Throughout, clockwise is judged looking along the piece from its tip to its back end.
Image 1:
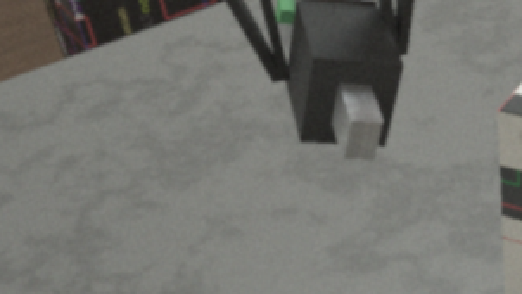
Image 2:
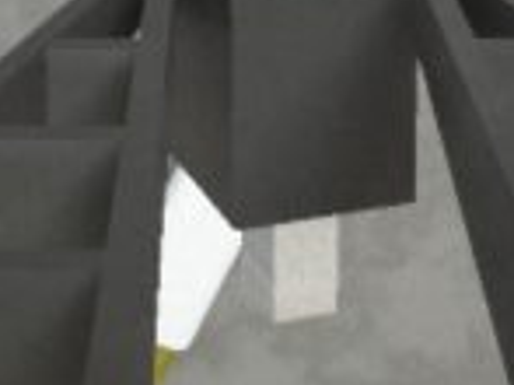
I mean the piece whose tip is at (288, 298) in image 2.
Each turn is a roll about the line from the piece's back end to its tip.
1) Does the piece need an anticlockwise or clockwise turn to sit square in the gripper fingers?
Anticlockwise
